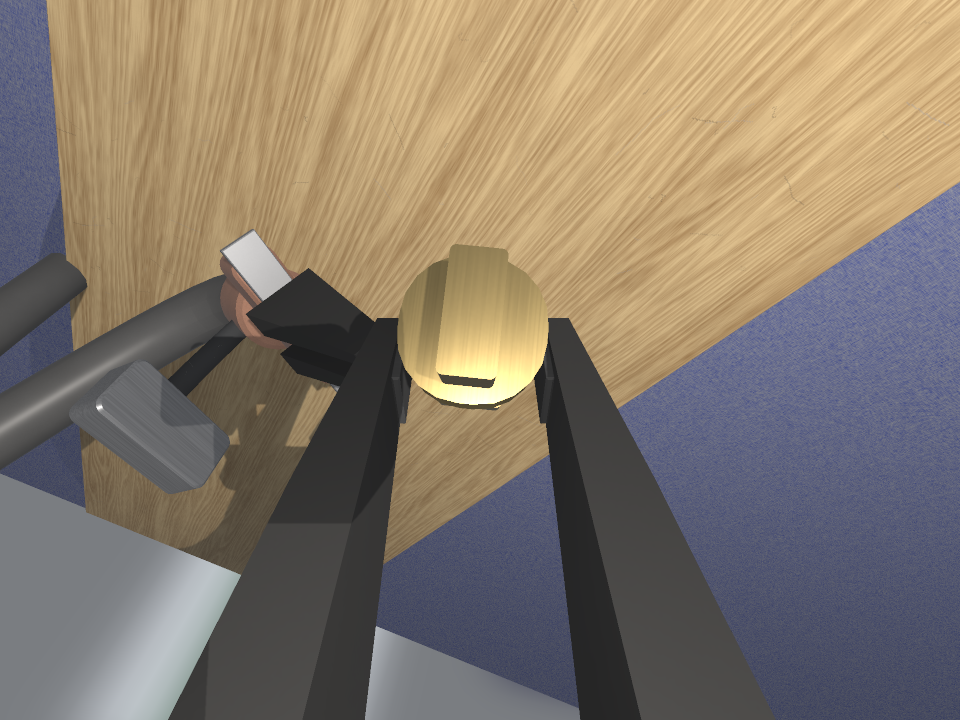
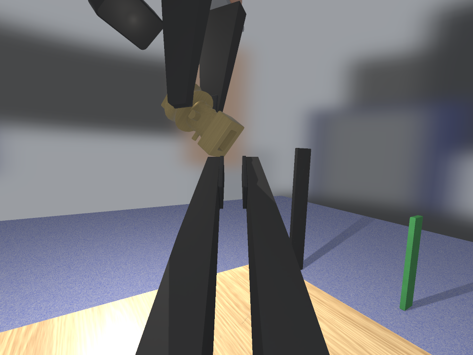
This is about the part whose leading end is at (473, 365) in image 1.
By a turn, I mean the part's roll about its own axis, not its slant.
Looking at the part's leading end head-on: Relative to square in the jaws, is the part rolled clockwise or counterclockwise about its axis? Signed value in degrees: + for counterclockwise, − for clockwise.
+6
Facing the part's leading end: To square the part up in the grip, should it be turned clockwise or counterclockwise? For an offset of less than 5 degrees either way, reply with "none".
Clockwise
